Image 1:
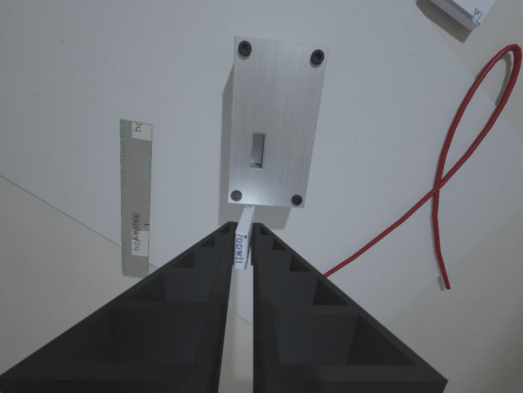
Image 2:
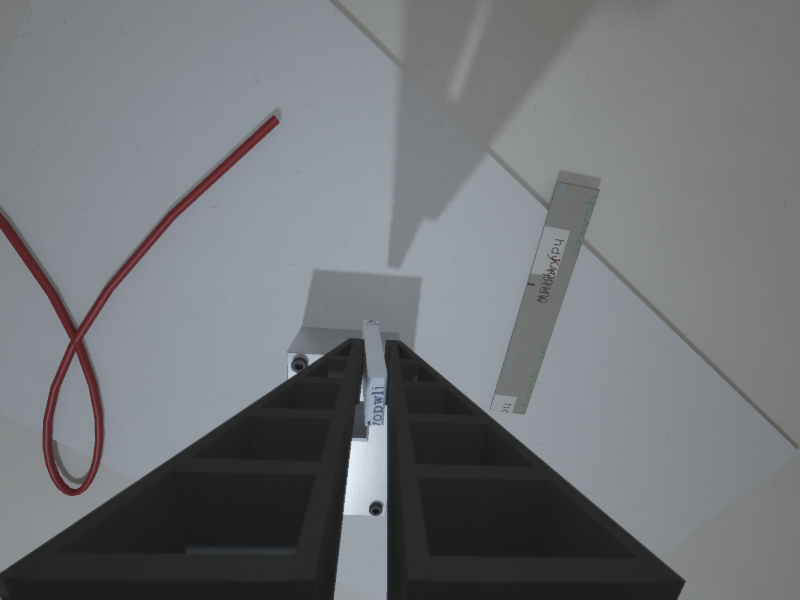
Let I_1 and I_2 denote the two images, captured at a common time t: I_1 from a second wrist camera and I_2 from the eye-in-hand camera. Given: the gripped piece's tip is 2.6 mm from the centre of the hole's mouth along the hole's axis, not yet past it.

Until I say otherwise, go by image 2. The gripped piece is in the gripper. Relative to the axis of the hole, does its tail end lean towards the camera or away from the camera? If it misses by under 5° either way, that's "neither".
neither
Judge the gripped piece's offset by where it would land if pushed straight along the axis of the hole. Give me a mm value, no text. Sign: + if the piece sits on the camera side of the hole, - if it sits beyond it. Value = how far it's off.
42
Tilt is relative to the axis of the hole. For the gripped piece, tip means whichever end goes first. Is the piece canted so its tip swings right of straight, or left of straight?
Left
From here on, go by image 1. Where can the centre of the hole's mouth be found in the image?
(257, 151)
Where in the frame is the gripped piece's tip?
(249, 219)
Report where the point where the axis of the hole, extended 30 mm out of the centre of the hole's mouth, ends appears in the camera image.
(259, 159)
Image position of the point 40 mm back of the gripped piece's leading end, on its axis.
(240, 251)
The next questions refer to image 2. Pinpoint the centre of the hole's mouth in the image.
(359, 421)
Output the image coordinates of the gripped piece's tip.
(369, 340)
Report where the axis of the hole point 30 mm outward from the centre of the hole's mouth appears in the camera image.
(354, 473)
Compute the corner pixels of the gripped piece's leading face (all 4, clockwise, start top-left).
(364, 321), (375, 321), (373, 358), (363, 358)
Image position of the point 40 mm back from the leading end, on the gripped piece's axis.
(375, 400)
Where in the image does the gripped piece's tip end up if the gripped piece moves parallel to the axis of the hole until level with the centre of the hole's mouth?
(369, 337)
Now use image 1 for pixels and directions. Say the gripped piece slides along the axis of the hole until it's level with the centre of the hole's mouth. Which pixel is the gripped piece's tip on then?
(249, 217)
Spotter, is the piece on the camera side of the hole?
No
